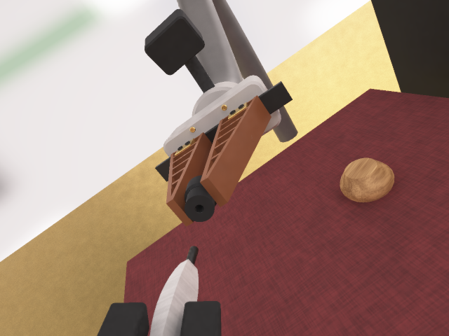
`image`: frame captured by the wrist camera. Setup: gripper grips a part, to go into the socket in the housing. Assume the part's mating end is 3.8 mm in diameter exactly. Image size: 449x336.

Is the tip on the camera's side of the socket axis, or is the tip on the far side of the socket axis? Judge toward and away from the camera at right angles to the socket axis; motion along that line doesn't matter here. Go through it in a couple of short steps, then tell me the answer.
Tip at (194, 249), socket at (199, 208)
Gap along the axis ≈ 26.5 mm
Pushed straight in, it lands at (198, 217)
Its miss has a component of 8.7 px away from the camera
Scale that way ≈ 1.78 px/mm
Offset = 8.7 / 1.78 = 4.9 mm
So: far side

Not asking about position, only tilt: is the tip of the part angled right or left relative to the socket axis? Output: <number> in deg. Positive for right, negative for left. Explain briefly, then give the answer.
Tip at (194, 249)
30 mm back along its center line: (175, 309)
If it were straight, that would be at (186, 305)
The difference has a component of 10.1 px left
At about 3.12 px/mm, that's 10.1 / 3.12 = 3.2 mm
Its tail end leans asin(3.2 / 30) = 6° that way, so its tip points right
So: 6

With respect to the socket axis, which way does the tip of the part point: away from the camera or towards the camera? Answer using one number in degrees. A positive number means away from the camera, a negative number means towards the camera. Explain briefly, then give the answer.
If it were straight, the part would be seen about 36° from end-on
It's seen about 41° from end-on
Its tail end leans 41 - 36 = 5° away from the camera, so its tip points towards the camera
So: -5

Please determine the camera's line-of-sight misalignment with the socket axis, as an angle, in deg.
28

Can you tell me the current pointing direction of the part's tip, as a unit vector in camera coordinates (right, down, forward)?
[0.11, -0.40, 0.91]
